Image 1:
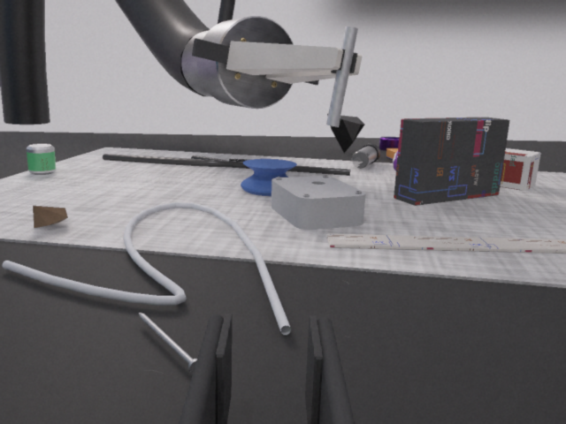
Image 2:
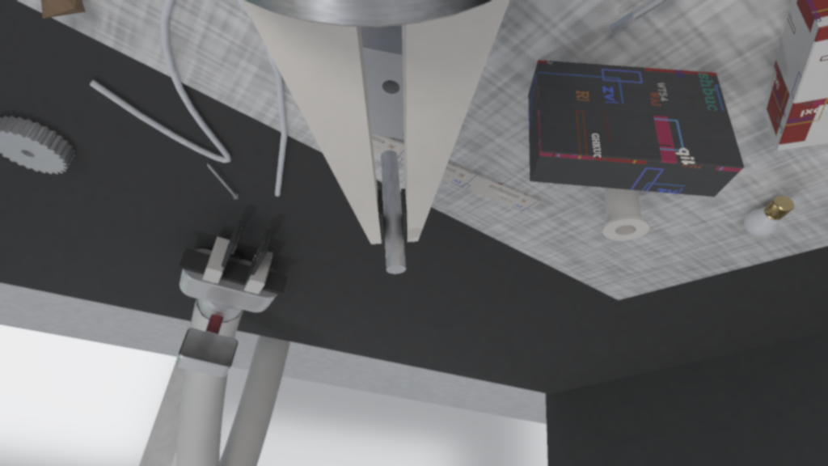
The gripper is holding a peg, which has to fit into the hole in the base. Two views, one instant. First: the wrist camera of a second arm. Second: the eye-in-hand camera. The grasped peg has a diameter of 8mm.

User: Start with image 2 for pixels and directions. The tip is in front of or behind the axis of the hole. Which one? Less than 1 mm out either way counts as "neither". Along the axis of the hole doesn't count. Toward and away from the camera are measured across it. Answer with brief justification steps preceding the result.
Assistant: Image 2: tip at x=389, y=155, hole at x=391, y=87
Image 1: tip at x=332, y=126, hole at x=318, y=182
Let g be the gap along the axis, d the offset away from image 2's camera, and s the offset to the right in image 2
s ≈ 4.8 mm
In image 2 it looks 30.9 mm out along the axis: 0.7 g + 0.72 d - 0.01 s = 30.9
In image 1 it looks 36.5 mm out along the axis: 0.98 g - 0.2 d + 0.08 s = 36.5
Solving: g = 38.1 mm, d = 6.0 mm
Answer: behind

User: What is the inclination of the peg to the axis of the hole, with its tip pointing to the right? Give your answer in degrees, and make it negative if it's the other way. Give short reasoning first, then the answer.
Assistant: Tip at x=389, y=155
50 mm back along its center line: x=394, y=247
If it were straight, that would be at x=373, y=247
The difference has a component of 20.4 px to the right
At about 2.35 px/mm, that's 20.4 / 2.35 = 8.7 mm
Its tail end leans asin(8.7 / 50) = 10° that way, so its tip points to the left
Answer: -10

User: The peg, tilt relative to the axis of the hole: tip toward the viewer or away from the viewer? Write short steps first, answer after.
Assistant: If it were straight, the peg would be seen about 52° from end-on
It's seen about 50° from end-on
Its tail end leans 52 - 50 = 2° toward the viewer, so its tip points away from the viewer
Answer: away

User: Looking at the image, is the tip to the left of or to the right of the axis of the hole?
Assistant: right
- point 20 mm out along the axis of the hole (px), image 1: x=320, y=153
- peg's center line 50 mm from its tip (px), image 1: x=348, y=45
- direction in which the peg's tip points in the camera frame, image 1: [-0.18, 0.97, 0.17]
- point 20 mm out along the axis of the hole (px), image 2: x=385, y=116
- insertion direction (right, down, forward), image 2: [0.10, -0.87, 0.49]
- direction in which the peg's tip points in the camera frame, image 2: [-0.07, -0.86, 0.50]
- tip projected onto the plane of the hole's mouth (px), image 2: x=398, y=97
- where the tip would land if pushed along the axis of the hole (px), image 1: x=328, y=184

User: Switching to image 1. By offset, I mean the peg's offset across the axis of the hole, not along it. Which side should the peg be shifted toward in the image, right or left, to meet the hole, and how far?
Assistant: Left, 6.9 mm

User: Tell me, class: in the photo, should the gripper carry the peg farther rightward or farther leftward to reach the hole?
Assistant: It should carry it farther leftward.
